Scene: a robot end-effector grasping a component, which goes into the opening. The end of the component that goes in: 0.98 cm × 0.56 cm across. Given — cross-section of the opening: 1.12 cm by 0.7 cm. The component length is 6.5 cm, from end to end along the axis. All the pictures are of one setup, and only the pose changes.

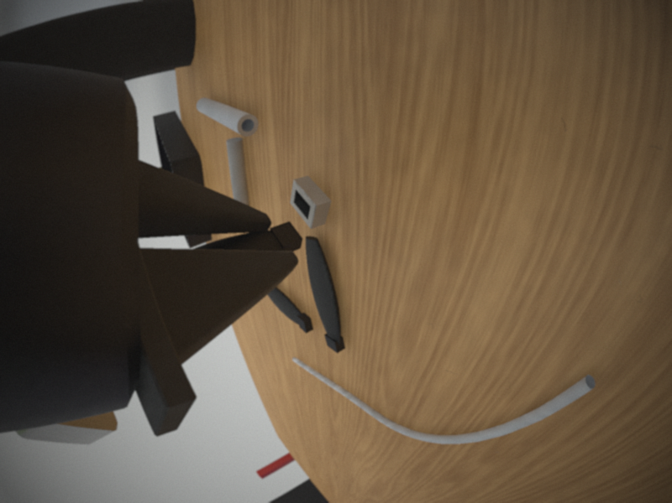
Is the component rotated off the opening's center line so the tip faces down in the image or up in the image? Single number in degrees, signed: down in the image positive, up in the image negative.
0
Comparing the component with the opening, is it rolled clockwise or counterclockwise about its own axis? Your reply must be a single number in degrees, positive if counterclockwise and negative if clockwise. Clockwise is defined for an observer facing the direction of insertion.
-1
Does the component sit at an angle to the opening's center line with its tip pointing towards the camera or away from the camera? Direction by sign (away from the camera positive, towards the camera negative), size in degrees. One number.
0
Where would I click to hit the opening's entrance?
[301, 204]

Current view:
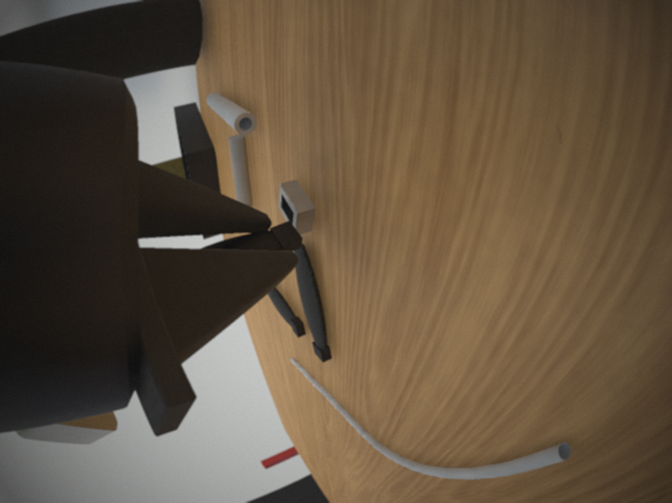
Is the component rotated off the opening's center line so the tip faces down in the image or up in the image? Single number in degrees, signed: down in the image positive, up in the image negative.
-5
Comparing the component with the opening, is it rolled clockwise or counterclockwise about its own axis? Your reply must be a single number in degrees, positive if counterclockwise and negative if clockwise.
0
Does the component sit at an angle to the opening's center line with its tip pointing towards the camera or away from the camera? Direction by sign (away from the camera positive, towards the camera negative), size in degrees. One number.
+3
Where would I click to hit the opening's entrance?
[287, 209]

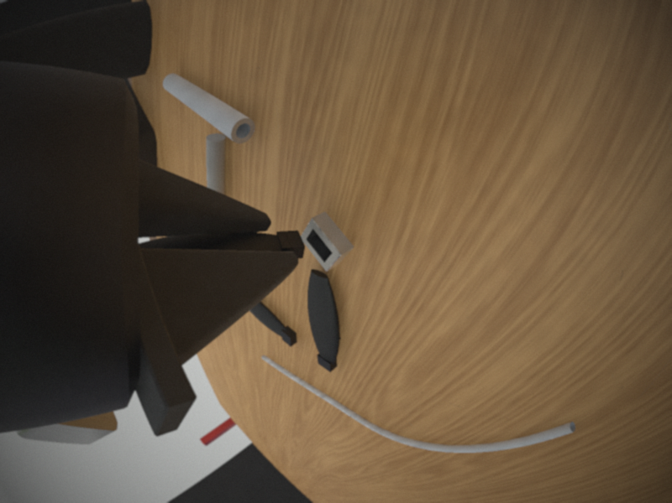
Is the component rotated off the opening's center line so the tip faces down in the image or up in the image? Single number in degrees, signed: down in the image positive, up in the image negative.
+23
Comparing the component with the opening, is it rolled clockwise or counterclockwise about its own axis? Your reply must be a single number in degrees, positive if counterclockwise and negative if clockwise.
+22
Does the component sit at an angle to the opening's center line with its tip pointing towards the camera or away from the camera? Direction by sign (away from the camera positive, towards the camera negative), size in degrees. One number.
-15
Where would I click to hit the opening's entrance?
[318, 245]

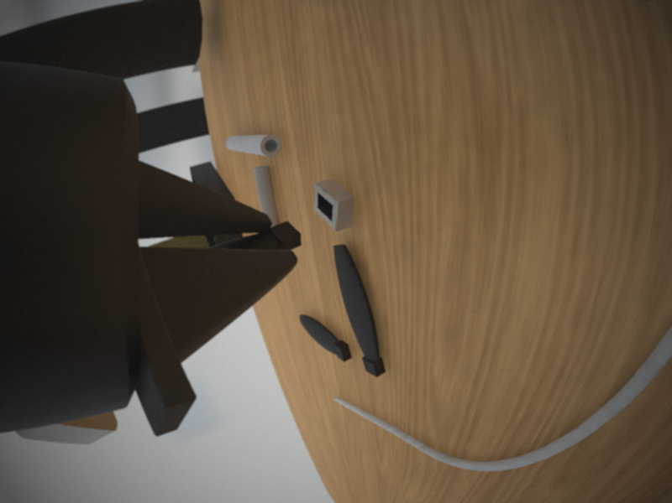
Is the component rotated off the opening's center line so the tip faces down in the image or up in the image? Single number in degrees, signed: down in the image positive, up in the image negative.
-4
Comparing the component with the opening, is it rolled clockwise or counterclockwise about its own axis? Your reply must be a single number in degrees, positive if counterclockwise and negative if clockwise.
-1
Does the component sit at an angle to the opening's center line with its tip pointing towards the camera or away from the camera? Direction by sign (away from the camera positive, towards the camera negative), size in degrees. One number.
+3
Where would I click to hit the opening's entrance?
[324, 206]

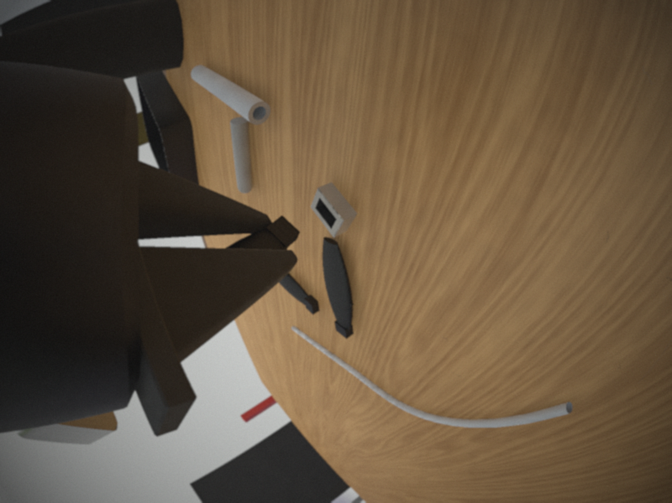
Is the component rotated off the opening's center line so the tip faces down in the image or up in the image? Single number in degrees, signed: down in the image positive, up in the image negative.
-12
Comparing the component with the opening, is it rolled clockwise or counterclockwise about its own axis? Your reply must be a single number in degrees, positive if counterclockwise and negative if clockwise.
-2
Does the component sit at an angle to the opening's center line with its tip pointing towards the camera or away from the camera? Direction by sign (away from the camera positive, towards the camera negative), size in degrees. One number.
+6
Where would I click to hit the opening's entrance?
[325, 213]

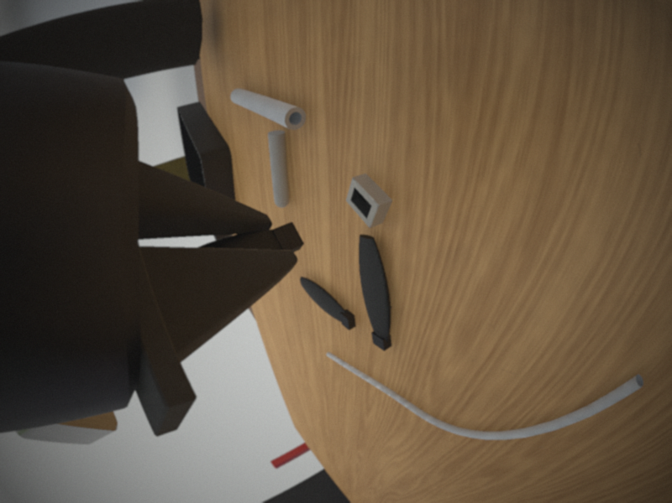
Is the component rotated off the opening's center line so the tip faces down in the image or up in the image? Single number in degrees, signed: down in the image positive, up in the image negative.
-2
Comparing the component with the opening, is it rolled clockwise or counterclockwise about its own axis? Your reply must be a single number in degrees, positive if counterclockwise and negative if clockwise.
-19
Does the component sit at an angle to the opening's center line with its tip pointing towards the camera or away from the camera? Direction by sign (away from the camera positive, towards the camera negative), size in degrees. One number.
+1
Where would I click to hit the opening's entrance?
[360, 202]

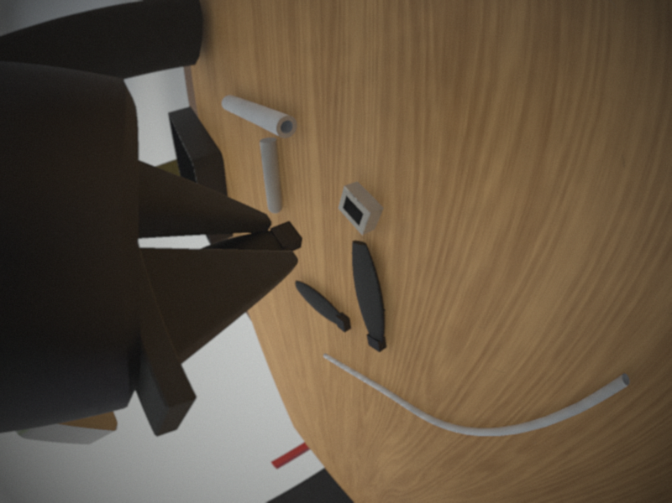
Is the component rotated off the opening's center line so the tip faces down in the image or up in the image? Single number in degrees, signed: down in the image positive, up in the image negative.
0
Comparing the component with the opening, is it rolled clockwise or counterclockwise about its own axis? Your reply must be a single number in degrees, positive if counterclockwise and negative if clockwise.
0
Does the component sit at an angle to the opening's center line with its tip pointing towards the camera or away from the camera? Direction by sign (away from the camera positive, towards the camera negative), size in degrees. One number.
0
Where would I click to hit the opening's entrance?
[352, 210]

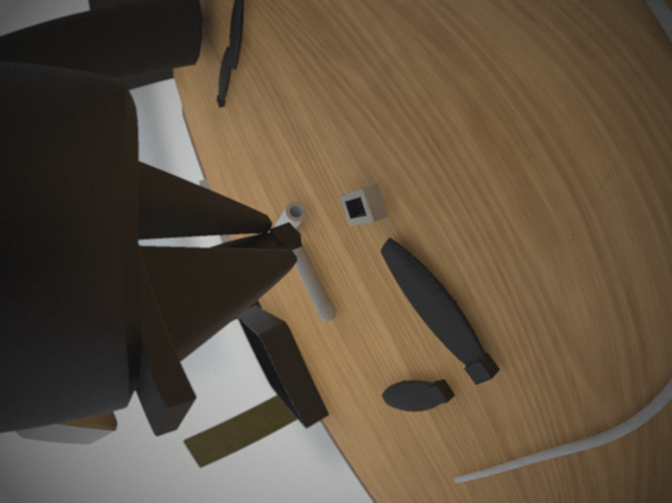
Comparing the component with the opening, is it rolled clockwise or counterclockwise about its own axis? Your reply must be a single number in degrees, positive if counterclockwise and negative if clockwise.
-34
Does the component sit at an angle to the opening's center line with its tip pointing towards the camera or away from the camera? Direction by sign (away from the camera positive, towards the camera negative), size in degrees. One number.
-3
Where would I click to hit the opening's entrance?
[355, 208]
